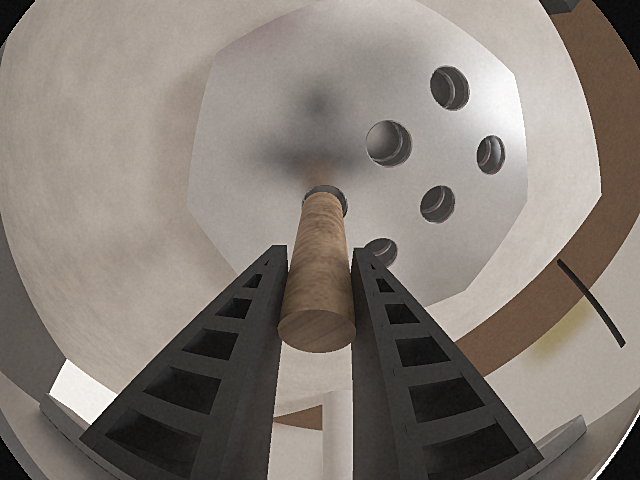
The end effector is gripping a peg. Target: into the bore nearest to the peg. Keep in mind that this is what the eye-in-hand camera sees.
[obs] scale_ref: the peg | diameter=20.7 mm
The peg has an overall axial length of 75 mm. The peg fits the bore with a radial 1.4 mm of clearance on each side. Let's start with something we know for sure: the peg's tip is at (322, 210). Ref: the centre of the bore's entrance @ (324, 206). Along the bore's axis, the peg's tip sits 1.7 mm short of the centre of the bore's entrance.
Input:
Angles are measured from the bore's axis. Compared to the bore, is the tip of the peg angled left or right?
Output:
Right.
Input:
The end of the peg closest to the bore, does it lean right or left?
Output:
It leans right.
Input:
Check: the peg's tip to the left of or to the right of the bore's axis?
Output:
Left
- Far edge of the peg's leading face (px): (323, 227)
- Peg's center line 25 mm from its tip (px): (321, 235)
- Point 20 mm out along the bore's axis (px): (325, 224)
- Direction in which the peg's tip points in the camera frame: [0.05, -0.55, 0.84]
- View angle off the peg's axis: 25.2°
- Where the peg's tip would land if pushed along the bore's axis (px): (322, 208)
